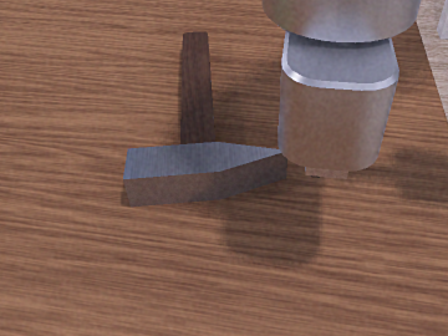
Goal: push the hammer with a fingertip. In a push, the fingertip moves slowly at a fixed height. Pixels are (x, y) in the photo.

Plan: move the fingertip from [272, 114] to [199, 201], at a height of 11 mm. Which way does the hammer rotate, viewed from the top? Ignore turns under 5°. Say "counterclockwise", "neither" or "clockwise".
clockwise
